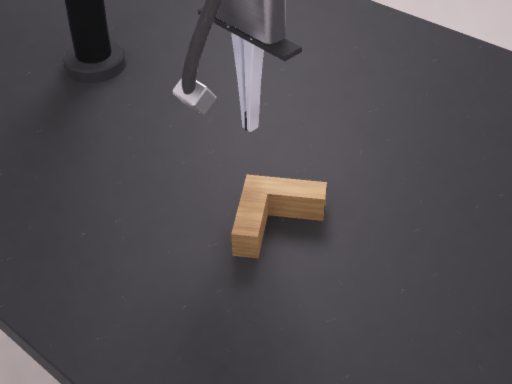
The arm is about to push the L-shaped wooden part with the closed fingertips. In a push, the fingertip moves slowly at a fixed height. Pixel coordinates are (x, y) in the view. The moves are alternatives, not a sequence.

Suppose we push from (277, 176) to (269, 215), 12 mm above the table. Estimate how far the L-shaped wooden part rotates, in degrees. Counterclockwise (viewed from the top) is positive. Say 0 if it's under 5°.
0

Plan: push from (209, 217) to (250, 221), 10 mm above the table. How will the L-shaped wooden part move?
It slides, and turns counterclockwise by about 10° (seen from above).

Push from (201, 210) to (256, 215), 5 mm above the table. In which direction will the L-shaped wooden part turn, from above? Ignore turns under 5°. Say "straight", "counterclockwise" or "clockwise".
straight

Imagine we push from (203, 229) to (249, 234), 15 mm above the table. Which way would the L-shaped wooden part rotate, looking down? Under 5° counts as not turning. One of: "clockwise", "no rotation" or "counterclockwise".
counterclockwise

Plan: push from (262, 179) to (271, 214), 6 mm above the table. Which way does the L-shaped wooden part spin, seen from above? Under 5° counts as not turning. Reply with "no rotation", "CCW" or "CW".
no rotation

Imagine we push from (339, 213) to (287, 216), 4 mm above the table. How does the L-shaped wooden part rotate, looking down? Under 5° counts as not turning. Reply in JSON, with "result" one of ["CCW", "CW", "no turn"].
{"result": "no turn"}

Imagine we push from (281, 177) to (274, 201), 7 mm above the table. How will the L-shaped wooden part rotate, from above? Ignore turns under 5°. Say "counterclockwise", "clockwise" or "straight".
straight

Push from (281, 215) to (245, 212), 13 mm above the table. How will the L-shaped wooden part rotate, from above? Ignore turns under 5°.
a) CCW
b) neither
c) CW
c

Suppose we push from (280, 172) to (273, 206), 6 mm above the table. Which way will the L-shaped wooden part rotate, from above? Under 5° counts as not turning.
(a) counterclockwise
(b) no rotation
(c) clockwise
b

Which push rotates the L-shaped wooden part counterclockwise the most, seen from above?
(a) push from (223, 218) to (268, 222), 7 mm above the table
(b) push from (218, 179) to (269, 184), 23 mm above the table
(a)
